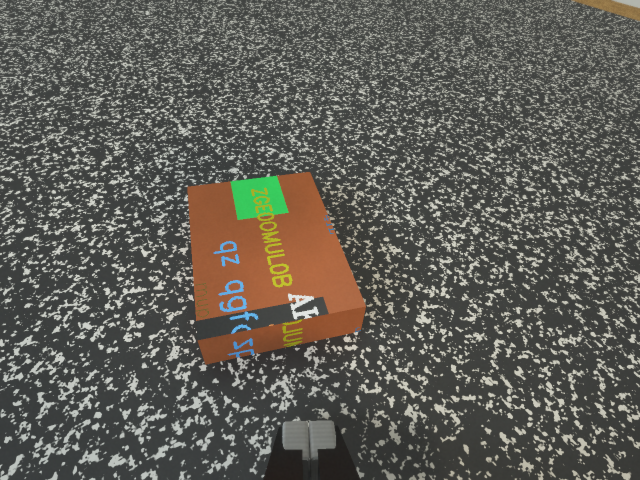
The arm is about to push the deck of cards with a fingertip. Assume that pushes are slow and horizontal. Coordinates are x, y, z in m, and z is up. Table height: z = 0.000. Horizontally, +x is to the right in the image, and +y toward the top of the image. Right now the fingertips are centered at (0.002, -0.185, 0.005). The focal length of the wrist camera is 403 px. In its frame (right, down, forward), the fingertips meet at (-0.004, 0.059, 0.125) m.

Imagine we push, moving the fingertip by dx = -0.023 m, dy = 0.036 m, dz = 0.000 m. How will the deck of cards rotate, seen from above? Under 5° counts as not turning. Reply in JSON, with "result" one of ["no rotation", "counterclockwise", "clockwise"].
{"result": "clockwise"}
